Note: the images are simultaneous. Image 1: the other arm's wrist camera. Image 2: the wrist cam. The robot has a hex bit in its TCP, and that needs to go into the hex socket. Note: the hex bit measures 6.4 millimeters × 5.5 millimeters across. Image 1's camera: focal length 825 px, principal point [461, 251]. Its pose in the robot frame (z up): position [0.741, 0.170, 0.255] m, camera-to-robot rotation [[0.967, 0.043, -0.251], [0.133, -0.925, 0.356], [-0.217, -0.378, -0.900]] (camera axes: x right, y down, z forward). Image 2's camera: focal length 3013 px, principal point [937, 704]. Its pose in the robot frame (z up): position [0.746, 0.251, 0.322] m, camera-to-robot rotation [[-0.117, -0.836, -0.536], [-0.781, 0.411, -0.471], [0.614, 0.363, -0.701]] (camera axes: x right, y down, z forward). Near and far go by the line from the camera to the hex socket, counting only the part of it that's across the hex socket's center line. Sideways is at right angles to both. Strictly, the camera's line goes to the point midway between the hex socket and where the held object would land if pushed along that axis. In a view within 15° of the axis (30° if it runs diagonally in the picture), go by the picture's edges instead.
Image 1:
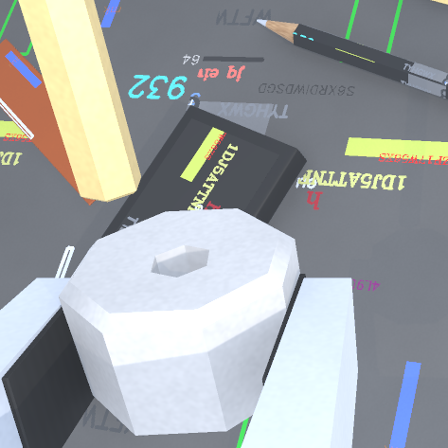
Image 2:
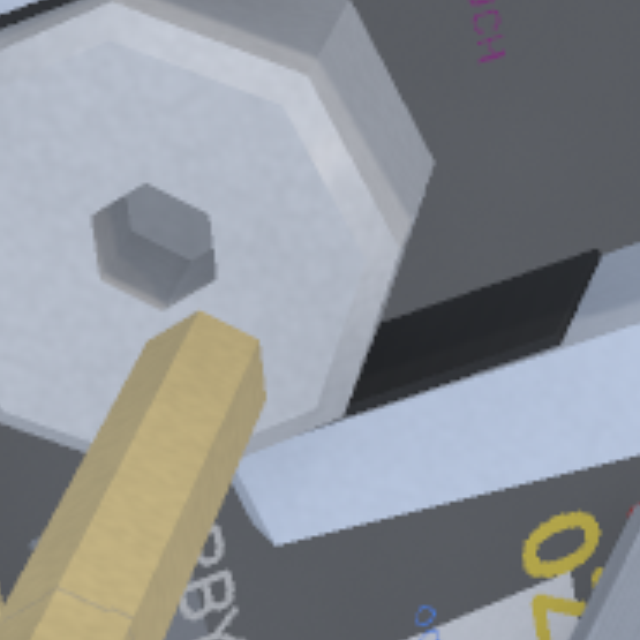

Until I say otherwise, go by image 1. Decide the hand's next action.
Shift the hex bit 5 mm right and 2 mm away from the camera. Then guide it straight in.
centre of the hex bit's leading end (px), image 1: [112, 189]
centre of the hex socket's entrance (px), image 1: [180, 260]
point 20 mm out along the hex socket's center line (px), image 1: [139, 95]
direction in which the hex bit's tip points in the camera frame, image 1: [0.03, 0.85, 0.53]
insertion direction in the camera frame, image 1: [0.03, 0.85, 0.53]
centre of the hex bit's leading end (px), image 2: [208, 367]
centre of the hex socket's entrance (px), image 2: [154, 247]
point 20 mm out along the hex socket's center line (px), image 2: [65, 395]
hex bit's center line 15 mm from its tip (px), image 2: [147, 493]
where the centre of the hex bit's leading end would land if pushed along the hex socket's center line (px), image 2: [249, 286]
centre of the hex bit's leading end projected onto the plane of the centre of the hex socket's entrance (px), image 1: [137, 279]
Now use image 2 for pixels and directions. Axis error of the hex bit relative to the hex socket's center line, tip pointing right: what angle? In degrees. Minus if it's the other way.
-0.4
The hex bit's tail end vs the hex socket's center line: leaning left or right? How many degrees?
0.4° right
